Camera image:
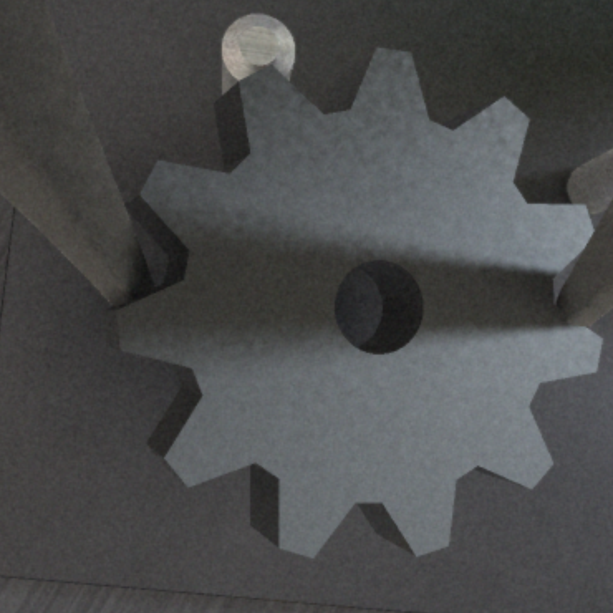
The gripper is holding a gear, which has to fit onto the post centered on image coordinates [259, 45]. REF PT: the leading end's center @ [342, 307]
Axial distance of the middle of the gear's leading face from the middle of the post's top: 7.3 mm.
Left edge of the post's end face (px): [239, 44]
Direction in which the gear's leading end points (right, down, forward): [-0.34, -0.04, 0.94]
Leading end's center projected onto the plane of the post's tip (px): [335, 310]
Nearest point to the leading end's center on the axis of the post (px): [261, 27]
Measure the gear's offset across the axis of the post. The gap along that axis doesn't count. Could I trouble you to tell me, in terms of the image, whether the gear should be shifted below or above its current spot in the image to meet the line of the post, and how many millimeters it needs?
Above, 30.1 mm
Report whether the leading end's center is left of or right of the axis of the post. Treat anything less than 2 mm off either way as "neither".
Right
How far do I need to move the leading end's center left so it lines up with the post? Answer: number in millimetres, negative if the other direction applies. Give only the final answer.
8.7
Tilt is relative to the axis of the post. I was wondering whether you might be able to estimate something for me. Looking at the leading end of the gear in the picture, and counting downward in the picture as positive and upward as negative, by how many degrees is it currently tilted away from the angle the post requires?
-2°
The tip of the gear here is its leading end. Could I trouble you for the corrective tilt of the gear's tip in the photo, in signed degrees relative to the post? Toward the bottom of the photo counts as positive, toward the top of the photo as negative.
+2°
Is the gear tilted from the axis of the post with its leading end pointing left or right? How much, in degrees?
Left, 11°
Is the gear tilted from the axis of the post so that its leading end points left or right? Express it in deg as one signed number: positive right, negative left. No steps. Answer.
-11
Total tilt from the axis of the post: 12°
